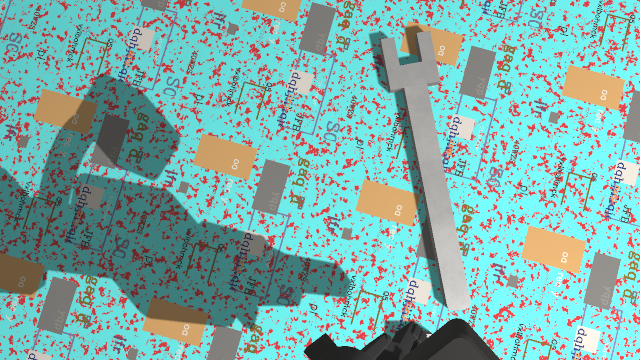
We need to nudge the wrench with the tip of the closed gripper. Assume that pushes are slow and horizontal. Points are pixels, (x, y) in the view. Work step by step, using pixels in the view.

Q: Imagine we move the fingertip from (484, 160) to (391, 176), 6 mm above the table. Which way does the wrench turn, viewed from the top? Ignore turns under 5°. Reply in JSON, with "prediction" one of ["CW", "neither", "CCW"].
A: Center of mass: (428, 157)
Looking along the push, its line passes 11 mm left of the center of mass.
Pushing on the left turns it clockwise.
Answer: {"prediction": "CW"}
